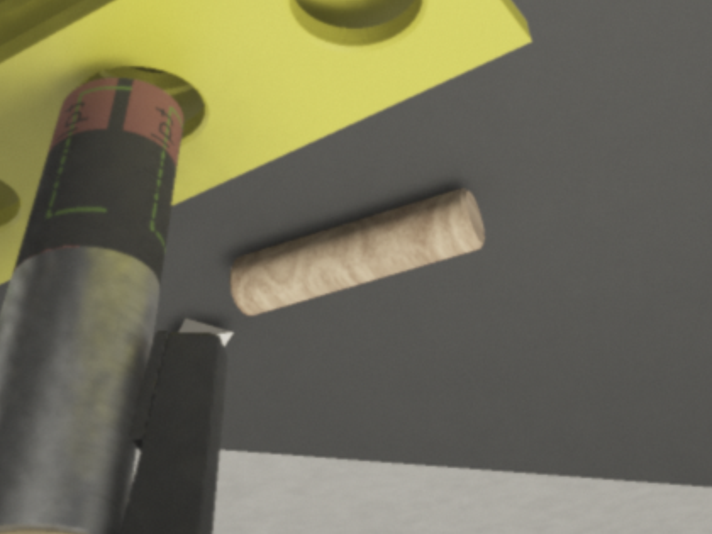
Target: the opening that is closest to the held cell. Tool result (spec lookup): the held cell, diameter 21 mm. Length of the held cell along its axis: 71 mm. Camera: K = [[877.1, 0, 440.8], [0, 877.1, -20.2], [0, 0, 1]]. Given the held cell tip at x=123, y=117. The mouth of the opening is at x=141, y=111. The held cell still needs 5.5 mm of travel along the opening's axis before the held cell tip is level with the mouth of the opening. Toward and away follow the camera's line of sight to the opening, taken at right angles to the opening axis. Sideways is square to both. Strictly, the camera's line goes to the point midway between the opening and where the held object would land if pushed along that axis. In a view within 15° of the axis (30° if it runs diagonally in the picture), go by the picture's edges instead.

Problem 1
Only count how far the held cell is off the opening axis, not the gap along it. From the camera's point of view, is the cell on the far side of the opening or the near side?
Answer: The near side

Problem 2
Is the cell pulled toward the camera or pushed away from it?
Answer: pulled

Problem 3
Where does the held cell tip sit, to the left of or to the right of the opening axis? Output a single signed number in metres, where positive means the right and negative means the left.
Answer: -0.0028

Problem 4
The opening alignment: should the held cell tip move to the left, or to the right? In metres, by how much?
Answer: right, 0.0028 m

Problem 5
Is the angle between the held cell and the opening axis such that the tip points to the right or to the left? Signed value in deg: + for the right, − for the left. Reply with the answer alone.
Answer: -0.2

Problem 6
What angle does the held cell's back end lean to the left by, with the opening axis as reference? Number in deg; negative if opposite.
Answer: -0.2

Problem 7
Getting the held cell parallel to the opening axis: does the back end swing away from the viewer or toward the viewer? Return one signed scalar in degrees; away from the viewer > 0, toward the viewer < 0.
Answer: 3.1

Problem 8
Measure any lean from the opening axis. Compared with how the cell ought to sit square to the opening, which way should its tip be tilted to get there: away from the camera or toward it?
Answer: Toward it
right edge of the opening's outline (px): x=203, y=120
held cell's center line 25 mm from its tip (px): x=97, y=236
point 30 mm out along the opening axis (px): x=112, y=254
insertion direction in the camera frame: [-0.10, -0.66, 0.74]
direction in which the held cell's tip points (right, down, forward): [-0.12, -0.63, 0.77]
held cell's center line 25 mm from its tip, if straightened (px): x=95, y=241
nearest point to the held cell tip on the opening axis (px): x=136, y=134
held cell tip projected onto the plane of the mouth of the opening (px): x=128, y=94
